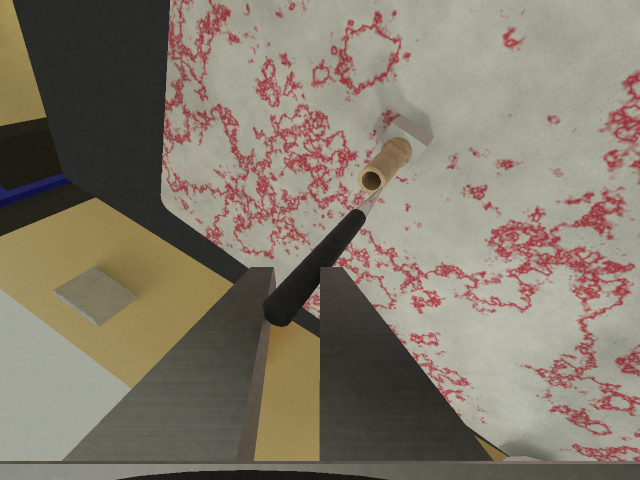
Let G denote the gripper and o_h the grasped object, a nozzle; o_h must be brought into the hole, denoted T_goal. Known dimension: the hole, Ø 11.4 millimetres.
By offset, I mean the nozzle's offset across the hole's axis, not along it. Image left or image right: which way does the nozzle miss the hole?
Image right
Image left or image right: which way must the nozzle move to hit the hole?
Image left
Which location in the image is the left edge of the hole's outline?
(361, 179)
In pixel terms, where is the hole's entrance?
(371, 181)
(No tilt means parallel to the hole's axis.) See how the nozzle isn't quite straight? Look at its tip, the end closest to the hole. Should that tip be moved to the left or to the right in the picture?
Right
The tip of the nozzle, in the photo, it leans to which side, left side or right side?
left
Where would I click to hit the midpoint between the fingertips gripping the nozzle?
(297, 275)
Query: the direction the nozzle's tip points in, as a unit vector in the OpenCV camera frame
[0.36, -0.36, 0.86]
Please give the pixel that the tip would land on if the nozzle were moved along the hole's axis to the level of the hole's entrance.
(387, 181)
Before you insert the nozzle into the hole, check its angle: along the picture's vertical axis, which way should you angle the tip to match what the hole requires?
Up
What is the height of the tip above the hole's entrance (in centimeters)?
0.9 cm
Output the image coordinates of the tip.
(382, 187)
